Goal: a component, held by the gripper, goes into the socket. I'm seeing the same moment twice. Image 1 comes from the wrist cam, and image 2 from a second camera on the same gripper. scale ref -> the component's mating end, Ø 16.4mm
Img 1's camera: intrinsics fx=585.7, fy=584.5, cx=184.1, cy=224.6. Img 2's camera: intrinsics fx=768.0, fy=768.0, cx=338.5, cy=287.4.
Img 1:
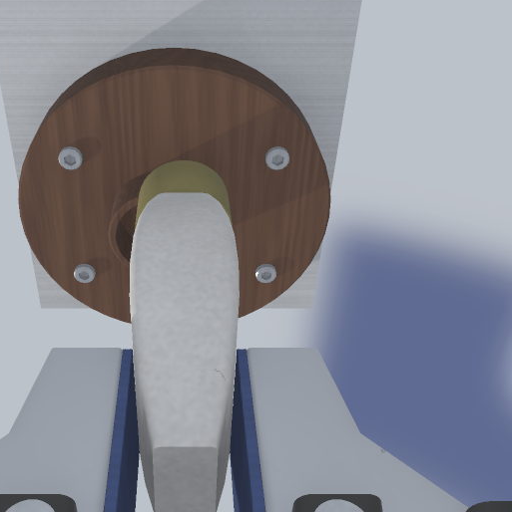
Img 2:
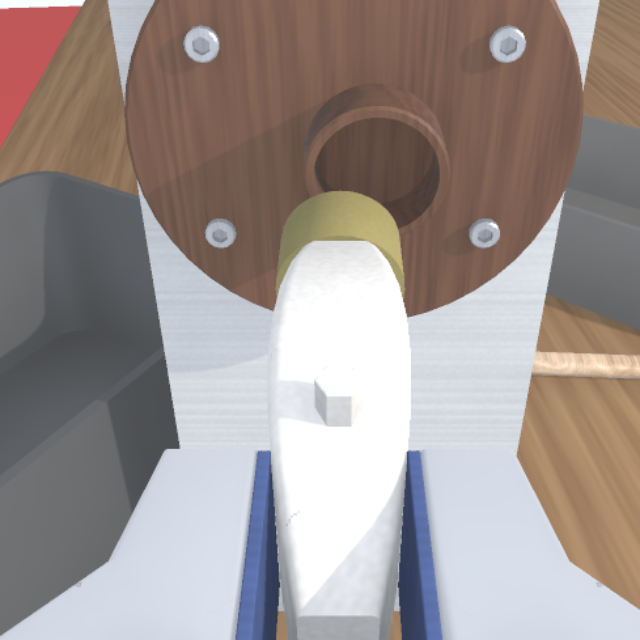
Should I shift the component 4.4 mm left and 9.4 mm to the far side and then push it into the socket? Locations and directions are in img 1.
Not yet. Tilt the component's rear end 3° to the far side, pivoting on its leading end. Then make that move, and guide it straight in.
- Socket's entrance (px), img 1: [158, 237]
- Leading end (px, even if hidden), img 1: [183, 198]
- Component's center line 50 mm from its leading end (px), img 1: [184, 413]
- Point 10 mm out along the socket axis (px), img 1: [156, 269]
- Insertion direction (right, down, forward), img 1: [0.00, -0.56, 0.83]
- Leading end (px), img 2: [340, 239]
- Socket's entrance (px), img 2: [376, 177]
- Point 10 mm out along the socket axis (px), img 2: [379, 213]
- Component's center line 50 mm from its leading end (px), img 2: [338, 555]
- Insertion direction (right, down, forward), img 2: [0.00, -0.56, 0.83]
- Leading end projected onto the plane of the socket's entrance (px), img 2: [340, 237]
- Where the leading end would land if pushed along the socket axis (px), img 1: [183, 197]
